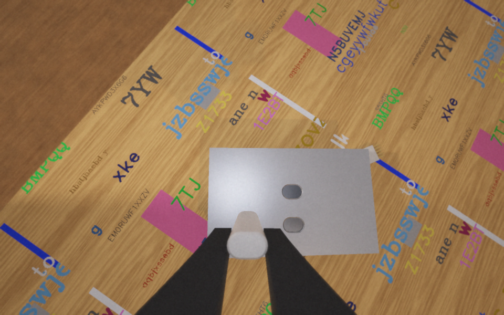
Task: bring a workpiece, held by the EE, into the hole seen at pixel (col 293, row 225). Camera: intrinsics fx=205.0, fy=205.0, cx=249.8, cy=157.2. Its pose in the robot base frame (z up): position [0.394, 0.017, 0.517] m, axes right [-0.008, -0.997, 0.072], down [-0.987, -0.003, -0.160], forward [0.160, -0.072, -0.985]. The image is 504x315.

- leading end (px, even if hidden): (247, 217)
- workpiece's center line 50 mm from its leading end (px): (247, 236)
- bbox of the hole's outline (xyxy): [283, 217, 303, 232]
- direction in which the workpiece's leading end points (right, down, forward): [-0.01, 0.15, 0.99]
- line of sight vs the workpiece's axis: 8°
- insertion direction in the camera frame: [-0.07, 0.16, 0.98]
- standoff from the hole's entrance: 9.1 mm
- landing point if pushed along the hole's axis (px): (246, 216)
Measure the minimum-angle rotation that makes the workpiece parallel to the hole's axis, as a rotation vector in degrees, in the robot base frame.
[3, 0, 0]
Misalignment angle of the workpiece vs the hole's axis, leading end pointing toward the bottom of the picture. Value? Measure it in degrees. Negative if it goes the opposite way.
0
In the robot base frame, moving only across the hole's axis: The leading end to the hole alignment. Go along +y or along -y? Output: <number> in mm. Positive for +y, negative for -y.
-30.7
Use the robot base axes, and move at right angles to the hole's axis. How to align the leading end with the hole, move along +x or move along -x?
-x
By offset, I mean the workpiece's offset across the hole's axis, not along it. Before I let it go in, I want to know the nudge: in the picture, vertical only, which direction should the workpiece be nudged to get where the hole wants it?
Down
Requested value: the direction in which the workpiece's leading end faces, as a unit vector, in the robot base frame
[0.01, -0.06, -1.00]
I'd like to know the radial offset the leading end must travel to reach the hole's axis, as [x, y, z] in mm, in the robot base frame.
[-6.2, -30.7, 0.0]
